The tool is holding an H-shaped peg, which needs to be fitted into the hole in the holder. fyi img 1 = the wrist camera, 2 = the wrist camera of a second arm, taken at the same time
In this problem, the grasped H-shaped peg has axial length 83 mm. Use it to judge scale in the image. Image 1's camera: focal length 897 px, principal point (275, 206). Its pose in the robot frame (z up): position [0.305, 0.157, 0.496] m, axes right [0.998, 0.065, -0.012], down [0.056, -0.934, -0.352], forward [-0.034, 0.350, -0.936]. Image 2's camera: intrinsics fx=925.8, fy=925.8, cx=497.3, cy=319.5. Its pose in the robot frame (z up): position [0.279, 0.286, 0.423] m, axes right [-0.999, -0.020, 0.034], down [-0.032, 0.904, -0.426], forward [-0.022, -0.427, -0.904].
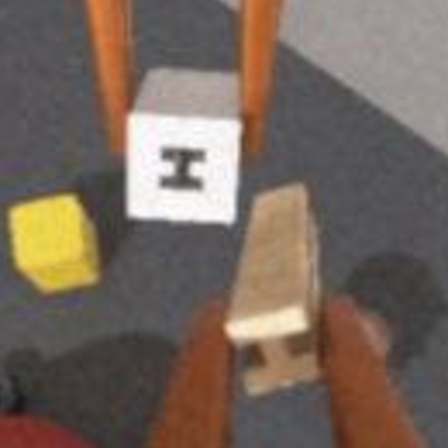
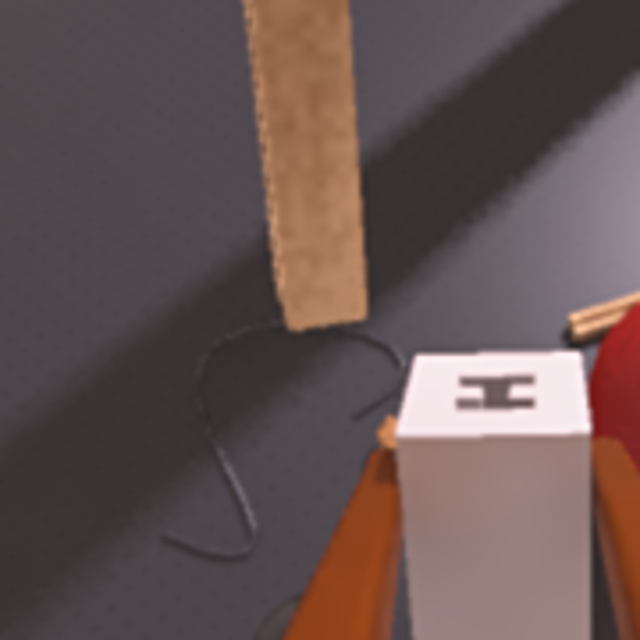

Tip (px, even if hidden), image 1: (285, 211)
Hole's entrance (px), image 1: (182, 169)
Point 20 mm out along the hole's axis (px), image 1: (176, 201)
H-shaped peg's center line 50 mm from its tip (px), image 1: (280, 278)
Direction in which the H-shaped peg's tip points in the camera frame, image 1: [0.03, -0.23, 0.97]
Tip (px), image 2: (321, 306)
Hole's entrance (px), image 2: (495, 390)
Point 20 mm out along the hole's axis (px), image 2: (489, 256)
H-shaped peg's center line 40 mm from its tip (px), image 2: (296, 19)
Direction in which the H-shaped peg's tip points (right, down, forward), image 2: [-0.02, 0.86, 0.52]
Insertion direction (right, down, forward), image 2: [0.04, 0.93, 0.37]
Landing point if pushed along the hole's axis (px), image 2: (330, 381)
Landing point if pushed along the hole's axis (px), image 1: (284, 192)

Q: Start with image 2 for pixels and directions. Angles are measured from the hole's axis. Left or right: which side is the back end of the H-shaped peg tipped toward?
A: Right

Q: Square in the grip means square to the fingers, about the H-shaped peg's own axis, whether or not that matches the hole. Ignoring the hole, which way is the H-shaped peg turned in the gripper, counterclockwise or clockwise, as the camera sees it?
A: It's turned counterclockwise in the gripper.

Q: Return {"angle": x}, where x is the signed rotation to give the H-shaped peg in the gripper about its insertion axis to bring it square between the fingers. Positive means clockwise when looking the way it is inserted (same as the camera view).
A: {"angle": 14}

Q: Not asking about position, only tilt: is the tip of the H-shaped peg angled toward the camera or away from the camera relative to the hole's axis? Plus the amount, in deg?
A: Away, 9 deg

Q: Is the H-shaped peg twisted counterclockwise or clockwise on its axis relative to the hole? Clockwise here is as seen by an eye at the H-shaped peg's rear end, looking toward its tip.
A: Counterclockwise

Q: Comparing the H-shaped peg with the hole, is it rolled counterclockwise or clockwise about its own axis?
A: Counterclockwise

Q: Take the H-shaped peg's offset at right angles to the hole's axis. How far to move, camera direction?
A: 7.8 mm toward the camera.

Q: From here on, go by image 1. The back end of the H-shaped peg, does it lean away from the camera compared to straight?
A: No

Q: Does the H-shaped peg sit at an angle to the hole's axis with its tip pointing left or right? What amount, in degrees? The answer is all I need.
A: Right, 4 deg
